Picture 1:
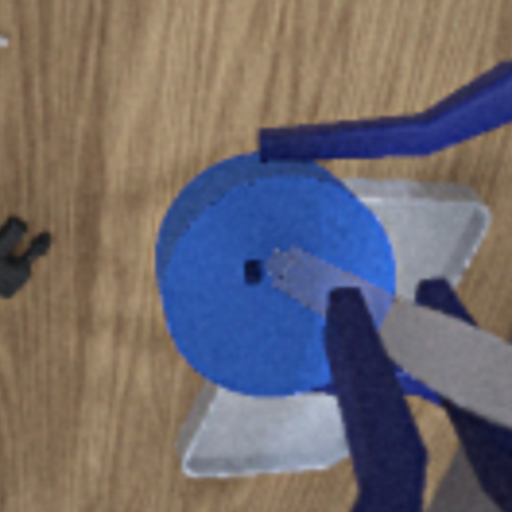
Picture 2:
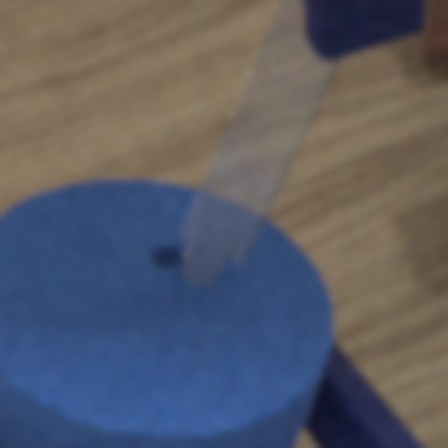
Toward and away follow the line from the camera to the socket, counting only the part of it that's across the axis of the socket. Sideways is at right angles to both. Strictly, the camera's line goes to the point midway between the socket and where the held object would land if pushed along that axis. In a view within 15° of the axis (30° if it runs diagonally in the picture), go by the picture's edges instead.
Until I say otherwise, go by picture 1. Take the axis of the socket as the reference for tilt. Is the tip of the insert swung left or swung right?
It's swung left.

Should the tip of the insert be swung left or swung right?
It should be swung right.

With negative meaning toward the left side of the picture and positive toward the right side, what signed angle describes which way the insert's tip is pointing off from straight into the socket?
-11°

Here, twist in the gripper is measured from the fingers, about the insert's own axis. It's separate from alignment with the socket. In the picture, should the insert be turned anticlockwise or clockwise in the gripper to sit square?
anticlockwise

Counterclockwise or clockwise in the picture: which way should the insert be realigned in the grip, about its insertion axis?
counterclockwise

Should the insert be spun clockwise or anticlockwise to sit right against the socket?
anticlockwise

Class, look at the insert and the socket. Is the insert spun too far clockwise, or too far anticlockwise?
clockwise

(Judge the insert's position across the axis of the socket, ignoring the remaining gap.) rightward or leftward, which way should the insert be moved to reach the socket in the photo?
leftward

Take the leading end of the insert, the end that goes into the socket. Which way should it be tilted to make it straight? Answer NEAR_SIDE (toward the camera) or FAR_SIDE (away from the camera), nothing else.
NEAR_SIDE

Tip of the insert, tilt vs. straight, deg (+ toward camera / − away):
-2°

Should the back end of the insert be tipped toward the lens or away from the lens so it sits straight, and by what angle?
Away from the lens, 2°
